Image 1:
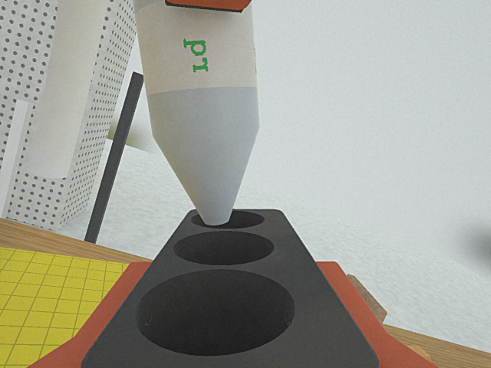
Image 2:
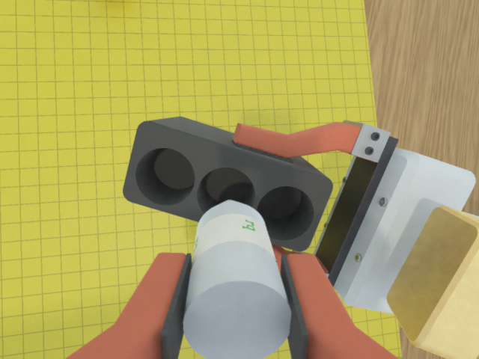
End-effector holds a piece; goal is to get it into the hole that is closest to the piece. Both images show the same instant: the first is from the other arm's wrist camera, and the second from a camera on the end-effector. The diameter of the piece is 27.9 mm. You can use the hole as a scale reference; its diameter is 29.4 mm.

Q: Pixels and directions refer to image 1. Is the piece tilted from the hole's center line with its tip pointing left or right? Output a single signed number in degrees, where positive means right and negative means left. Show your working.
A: Tip at (216, 220)
50 mm back along its center line: (196, 28)
If it were straight, that would be at (216, 33)
The difference has a component of 19.1 px left
At about 3.99 px/mm, that's 19.1 / 3.99 = 4.8 mm
Its rear end leans asin(4.8 / 50) = 6° that way, so its tip points right
Final answer: +6
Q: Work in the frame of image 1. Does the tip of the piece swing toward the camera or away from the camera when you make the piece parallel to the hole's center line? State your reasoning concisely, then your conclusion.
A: If it were straight, the piece would be seen about 75° from end-on
It's seen about 70° from end-on
Its rear end leans 75 - 70 = 5° toward the camera, so its tip points away from the camera
Final answer: Toward
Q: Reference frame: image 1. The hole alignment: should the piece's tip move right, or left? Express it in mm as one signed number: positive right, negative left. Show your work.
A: Tip at (216, 220), hole at (224, 245)
Gap along the axis ≈ 8.2 mm
Pushed straight in, it lands at (216, 248)
Its miss has a component of 7.5 px left
Scale that way ≈ 3.46 px/mm
Offset = 7.5 / 3.46 = 2.2 mm
Final answer: +2.2
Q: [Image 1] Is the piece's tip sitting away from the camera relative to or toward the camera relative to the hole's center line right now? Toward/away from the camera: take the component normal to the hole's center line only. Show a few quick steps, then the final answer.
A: Image 1: tip at (216, 220), hole at (224, 245)
Image 2: tip at (229, 206), hole at (226, 195)
Let g be the gap along the axis, d the offset away from image 1's camera, and s the offset to the right in image 1
s ≈ -2.2 mm
In image 1 it looks 6.8 mm out along the axis: 0.94 g + 0.33 d = 6.8
In image 2 it looks 2.4 mm across the axis (right is positive): -1.0 d + 0.09 s = 2.4
Solving: g = 8.1 mm, d = -2.6 mm
Final answer: Toward
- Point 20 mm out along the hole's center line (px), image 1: (224, 177)
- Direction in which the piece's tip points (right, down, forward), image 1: [0.08, 0.97, 0.22]
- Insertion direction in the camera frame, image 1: [-0.01, 0.99, 0.13]
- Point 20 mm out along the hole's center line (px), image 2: (224, 209)
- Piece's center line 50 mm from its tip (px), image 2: (234, 275)
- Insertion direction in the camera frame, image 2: [0.00, -0.23, 0.97]
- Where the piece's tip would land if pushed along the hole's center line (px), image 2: (230, 201)
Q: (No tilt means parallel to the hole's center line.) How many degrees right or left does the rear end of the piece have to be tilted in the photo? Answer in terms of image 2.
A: 5° left.
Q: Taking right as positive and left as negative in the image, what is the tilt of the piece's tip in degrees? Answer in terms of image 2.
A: -5°
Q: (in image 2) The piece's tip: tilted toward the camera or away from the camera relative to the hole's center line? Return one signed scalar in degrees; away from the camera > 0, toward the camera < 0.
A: -6
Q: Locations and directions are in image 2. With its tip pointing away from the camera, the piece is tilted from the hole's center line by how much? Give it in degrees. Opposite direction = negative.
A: -6
